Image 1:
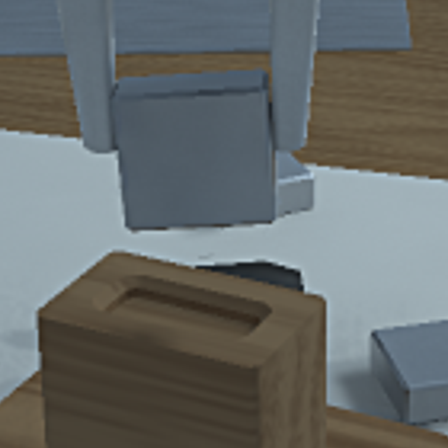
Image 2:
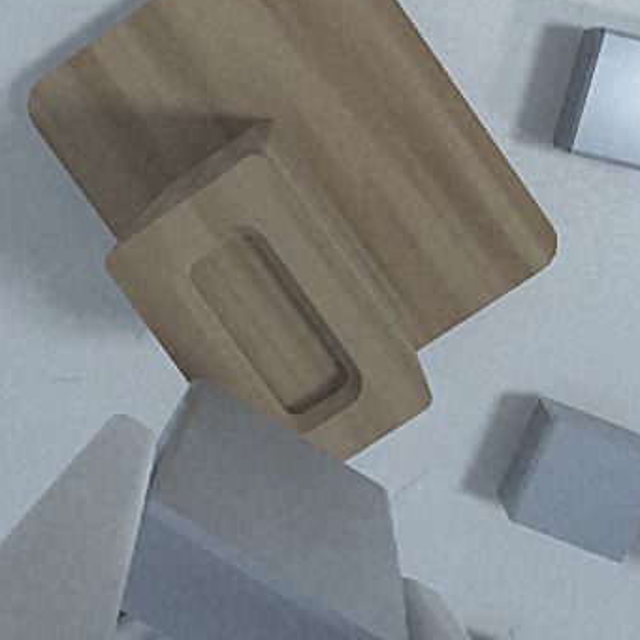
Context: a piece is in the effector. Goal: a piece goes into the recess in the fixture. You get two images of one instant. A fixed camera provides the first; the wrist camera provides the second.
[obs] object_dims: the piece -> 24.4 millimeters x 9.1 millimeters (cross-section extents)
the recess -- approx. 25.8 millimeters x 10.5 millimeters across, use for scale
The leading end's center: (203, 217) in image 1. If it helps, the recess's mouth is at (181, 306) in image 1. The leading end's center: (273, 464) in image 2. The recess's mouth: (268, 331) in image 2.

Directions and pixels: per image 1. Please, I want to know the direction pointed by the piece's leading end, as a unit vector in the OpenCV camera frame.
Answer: [0.08, 0.91, 0.40]
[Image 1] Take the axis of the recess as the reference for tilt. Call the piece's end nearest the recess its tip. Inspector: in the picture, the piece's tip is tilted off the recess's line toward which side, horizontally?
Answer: Right
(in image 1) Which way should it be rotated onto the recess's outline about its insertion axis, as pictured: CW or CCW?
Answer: CW
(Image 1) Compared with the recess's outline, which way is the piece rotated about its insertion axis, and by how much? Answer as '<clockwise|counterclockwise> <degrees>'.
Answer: counterclockwise 25
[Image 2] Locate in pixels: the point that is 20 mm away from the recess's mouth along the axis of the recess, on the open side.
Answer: (260, 409)
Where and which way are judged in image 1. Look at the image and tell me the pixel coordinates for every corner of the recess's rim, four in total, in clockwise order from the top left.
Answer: (98, 303), (130, 277), (265, 308), (235, 336)
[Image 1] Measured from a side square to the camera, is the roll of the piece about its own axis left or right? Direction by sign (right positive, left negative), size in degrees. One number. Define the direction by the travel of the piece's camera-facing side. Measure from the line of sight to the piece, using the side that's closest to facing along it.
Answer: -6
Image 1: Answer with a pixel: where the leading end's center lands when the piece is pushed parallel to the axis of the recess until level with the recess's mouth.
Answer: (206, 321)
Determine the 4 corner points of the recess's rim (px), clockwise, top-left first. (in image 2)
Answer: (181, 275), (244, 231), (355, 386), (291, 428)
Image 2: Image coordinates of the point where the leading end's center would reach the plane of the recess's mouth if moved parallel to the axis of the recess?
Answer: (278, 379)
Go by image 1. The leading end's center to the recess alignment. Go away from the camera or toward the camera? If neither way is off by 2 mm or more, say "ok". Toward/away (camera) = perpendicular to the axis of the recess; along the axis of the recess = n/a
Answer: Away
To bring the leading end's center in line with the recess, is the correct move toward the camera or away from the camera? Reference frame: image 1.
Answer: Away
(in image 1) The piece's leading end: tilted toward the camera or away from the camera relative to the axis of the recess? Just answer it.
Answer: Toward
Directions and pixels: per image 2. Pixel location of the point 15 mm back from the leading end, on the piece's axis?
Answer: (261, 559)
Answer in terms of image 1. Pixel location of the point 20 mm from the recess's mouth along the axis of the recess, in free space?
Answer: (177, 197)
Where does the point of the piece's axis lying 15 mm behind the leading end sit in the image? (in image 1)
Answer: (194, 131)
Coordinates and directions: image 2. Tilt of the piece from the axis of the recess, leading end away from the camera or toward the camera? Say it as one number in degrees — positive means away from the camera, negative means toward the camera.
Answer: 3
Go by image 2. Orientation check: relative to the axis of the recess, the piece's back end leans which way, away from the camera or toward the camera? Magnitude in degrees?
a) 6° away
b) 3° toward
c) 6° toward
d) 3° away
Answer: b
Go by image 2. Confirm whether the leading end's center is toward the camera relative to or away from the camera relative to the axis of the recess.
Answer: Away
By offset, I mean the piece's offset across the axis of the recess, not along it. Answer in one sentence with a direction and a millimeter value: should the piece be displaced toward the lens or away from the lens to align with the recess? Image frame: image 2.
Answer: It should be displaced 7 mm toward the lens.
